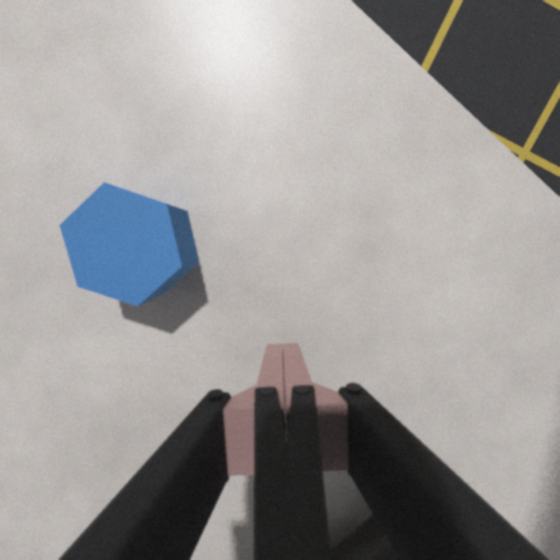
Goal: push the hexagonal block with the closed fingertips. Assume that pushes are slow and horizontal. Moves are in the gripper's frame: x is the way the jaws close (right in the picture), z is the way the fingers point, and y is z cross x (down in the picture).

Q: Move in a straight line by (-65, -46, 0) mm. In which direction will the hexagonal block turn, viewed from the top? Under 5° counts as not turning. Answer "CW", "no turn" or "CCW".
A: CW
